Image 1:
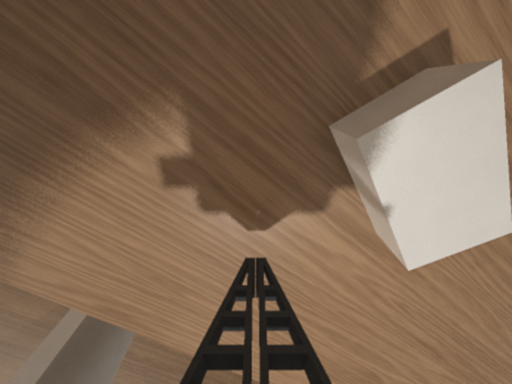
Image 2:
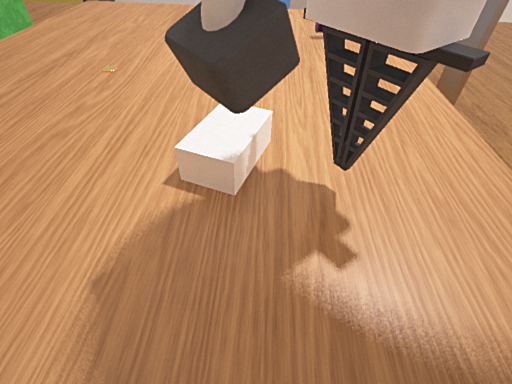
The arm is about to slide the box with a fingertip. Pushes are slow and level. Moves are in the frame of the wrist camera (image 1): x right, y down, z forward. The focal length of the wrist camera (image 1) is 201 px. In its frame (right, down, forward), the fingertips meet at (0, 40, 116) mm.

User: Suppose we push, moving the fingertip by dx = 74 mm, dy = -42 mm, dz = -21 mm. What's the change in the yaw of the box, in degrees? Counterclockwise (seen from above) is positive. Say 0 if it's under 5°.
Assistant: 0

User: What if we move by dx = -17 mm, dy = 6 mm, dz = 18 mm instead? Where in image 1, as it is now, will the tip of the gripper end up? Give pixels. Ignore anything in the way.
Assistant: (230, 260)

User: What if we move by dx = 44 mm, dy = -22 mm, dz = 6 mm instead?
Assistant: (328, 220)

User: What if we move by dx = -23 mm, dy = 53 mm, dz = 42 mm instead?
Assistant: (226, 310)

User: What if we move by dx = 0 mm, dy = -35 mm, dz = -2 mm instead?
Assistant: (255, 200)

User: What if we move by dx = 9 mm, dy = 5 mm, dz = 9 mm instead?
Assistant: (270, 263)
